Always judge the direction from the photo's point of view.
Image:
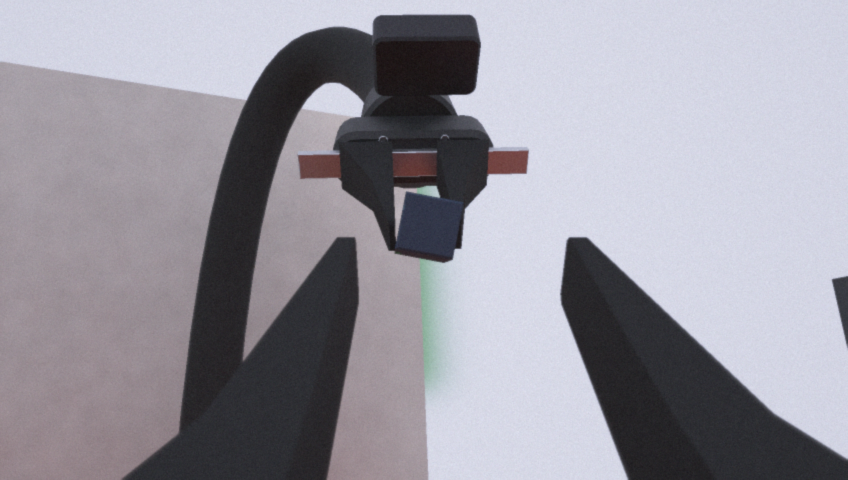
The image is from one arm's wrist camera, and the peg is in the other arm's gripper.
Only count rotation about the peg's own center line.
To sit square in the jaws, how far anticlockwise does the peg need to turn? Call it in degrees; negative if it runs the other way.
12
